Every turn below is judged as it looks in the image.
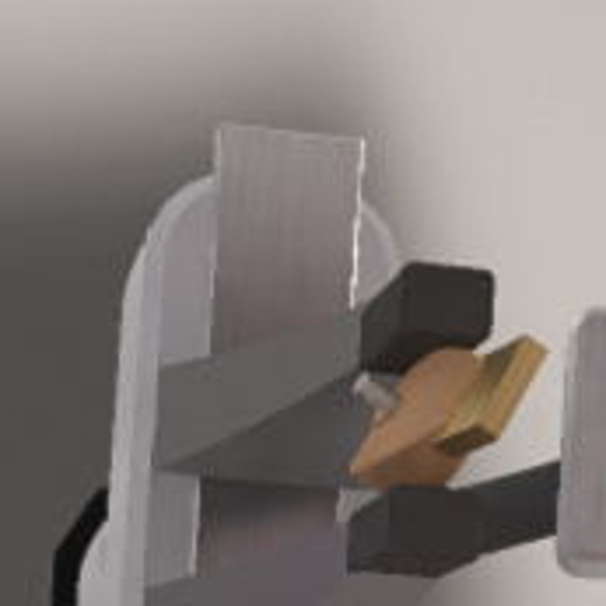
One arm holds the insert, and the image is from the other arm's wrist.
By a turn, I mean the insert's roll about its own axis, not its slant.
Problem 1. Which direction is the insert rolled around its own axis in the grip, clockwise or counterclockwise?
clockwise
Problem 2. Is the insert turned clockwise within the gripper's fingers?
yes
